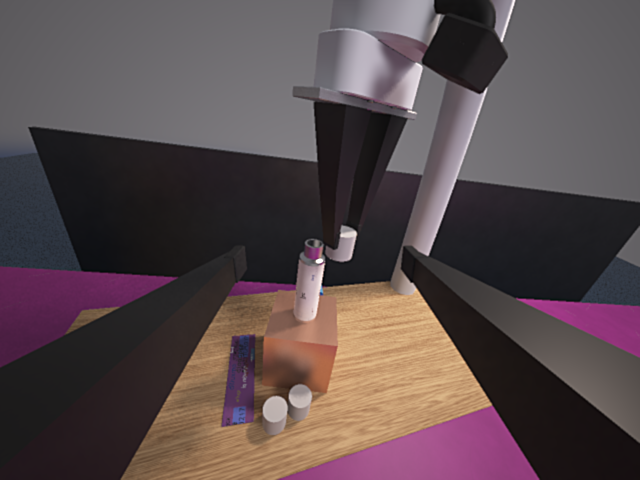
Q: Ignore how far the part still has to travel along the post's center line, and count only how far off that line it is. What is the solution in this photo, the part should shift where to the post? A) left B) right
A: A
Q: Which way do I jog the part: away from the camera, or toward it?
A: away
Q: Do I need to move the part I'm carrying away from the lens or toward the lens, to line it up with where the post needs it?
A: I need to move it away from the lens.
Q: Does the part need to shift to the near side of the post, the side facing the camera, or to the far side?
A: far
